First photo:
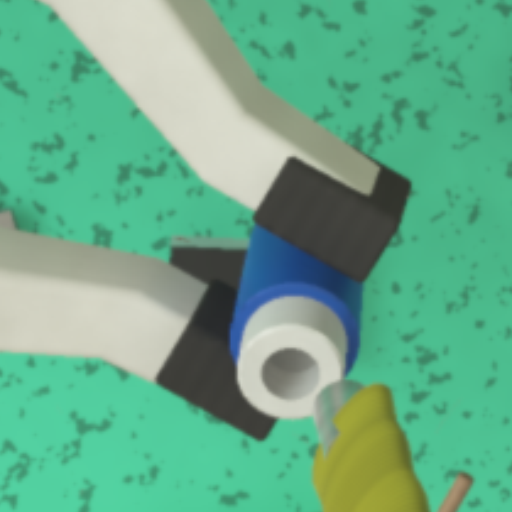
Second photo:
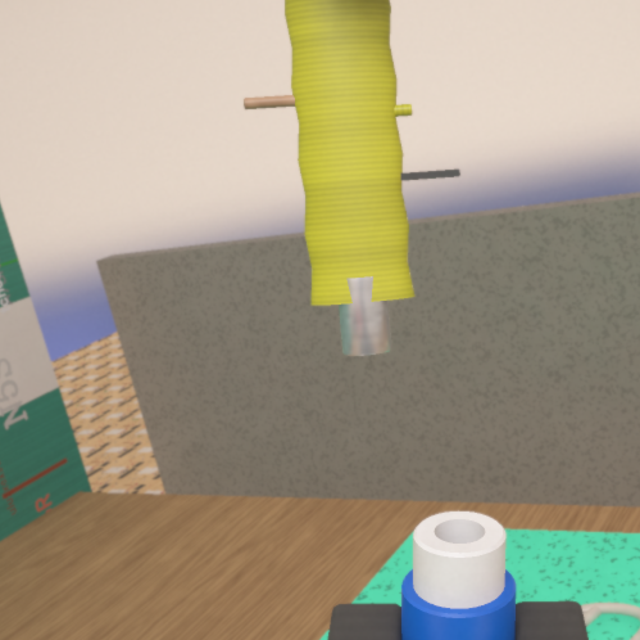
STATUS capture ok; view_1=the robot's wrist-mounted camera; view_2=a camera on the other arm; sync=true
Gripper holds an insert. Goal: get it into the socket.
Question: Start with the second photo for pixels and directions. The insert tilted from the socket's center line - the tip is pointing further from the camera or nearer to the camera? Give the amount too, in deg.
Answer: Nearer, 9°
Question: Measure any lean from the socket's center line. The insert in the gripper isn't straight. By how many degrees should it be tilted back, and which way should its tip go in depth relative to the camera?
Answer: 9°, tip away from the camera
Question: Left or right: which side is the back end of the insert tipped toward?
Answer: Left
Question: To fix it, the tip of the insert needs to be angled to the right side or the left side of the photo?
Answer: It needs to be angled to the left side.
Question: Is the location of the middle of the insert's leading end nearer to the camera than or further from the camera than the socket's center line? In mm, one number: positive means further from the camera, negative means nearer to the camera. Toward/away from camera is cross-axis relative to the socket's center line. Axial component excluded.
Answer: 1
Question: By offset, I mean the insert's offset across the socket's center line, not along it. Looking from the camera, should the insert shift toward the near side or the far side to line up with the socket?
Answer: Near side
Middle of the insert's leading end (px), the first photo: (343, 406)
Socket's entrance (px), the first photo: (290, 374)
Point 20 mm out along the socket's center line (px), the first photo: (277, 472)
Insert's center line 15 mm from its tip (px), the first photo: (367, 490)
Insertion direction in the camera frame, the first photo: [-0.05, -0.32, 0.94]
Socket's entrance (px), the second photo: (459, 531)
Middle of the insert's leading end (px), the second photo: (367, 352)
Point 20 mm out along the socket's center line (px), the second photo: (461, 382)
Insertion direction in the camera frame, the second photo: [-0.02, 0.97, 0.23]
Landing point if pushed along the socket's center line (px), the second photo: (369, 527)
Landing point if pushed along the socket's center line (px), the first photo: (351, 297)
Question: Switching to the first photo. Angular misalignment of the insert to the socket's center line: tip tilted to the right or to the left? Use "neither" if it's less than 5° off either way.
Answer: Left
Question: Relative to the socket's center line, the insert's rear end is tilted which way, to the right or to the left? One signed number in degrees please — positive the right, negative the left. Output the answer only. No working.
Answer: 10
